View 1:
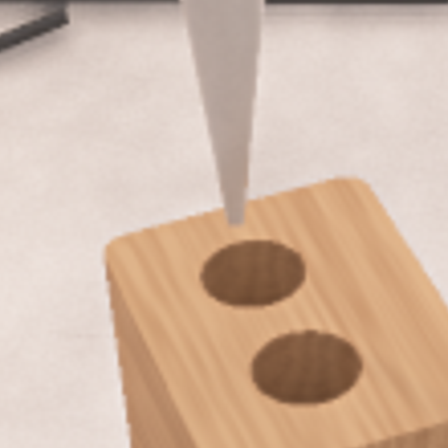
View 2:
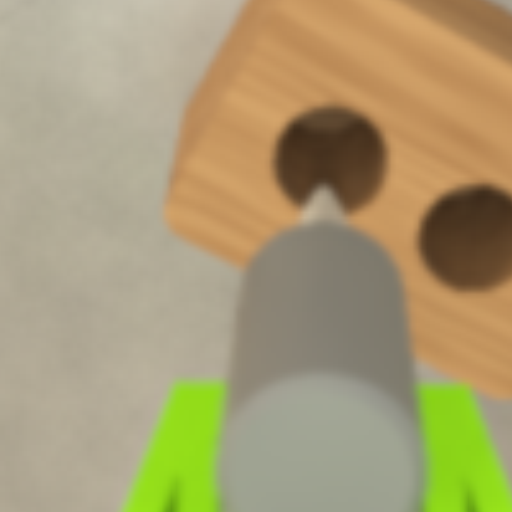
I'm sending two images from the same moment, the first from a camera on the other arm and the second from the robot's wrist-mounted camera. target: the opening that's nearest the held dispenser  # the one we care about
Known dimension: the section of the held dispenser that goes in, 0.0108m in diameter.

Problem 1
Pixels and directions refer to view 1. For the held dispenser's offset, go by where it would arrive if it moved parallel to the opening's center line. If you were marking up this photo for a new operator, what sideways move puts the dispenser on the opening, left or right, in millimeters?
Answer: Right, 1.7 mm
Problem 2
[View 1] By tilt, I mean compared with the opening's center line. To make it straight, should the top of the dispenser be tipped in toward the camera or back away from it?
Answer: It should be tipped 3 degrees in toward the camera.
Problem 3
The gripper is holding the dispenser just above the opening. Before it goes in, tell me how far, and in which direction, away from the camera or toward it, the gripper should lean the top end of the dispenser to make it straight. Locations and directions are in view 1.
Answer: 3 degrees, toward the camera
